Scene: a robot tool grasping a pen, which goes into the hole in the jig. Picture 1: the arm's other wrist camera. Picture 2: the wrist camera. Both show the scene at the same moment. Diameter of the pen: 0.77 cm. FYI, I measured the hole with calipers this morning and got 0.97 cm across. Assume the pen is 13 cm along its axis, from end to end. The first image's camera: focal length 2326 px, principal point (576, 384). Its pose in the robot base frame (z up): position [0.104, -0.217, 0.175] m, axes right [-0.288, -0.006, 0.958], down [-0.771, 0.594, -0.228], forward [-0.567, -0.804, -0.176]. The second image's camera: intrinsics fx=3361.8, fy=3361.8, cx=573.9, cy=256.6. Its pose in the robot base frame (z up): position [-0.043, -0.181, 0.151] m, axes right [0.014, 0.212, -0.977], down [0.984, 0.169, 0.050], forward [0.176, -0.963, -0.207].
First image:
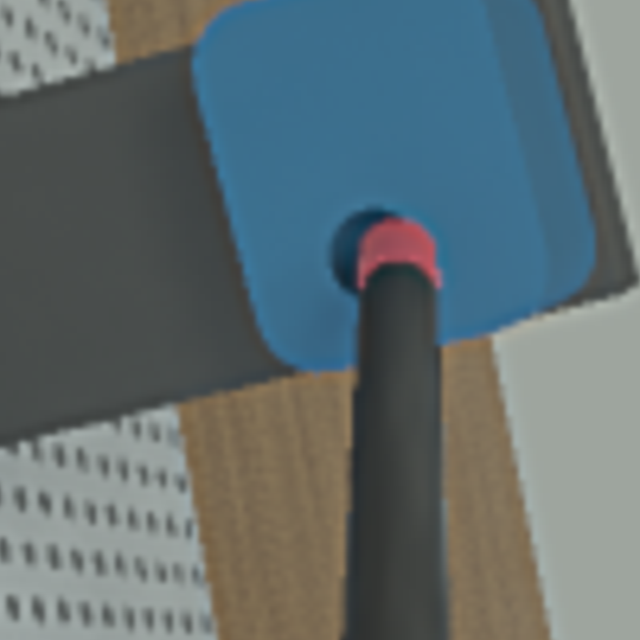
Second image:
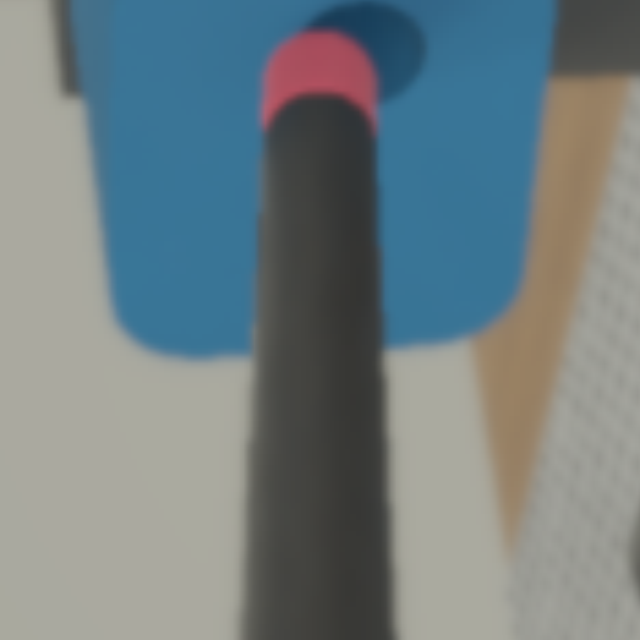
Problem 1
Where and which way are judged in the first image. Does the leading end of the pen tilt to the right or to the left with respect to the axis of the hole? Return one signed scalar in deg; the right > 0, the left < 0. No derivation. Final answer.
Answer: -12.4
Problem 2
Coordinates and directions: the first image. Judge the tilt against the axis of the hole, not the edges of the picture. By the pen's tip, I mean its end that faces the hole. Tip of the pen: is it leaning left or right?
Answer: Left.
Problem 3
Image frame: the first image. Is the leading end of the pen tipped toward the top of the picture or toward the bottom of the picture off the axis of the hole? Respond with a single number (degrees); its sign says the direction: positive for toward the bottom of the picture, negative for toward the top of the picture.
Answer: -15.5
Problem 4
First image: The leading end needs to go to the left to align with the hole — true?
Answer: yes
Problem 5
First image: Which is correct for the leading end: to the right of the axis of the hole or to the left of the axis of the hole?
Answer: right
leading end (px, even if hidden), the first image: (398, 252)
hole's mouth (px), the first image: (374, 255)
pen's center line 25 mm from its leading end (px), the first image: (397, 341)
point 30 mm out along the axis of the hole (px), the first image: (295, 276)
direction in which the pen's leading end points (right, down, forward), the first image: [-0.07, -0.38, 0.92]
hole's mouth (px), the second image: (358, 56)
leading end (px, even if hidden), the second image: (319, 79)
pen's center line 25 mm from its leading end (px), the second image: (319, 209)
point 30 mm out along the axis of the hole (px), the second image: (424, 337)
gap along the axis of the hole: 2.8 mm
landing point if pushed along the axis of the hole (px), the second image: (314, 55)
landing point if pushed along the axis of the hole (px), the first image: (404, 250)
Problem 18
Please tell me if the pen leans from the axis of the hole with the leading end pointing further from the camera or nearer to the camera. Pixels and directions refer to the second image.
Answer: further
